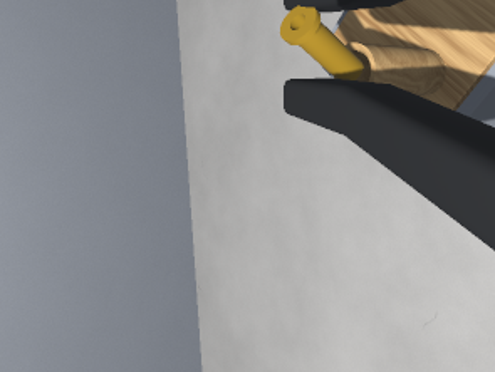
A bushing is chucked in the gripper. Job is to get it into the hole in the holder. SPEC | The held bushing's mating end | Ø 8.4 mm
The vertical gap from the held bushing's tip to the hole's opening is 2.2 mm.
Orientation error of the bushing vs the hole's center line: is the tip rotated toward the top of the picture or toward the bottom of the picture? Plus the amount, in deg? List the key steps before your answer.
Tip at x=349, y=70
20 mm back along its center line: x=308, y=31
If it were straight, that would be at x=299, y=69
The difference has a component of 37.7 px toward the top of the picture
At about 3.92 px/mm, that's 37.7 / 3.92 = 9.6 mm
Its rear end leans asin(9.6 / 20) = 29° that way, so its tip points toward the bottom of the picture
Answer: down, 29 degrees
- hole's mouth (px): x=353, y=69
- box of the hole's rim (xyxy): [338, 50, 368, 88]
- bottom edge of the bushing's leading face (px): x=344, y=83
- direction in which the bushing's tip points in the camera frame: [0.64, 0.52, 0.56]
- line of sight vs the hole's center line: 38 degrees
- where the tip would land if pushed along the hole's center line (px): x=354, y=70
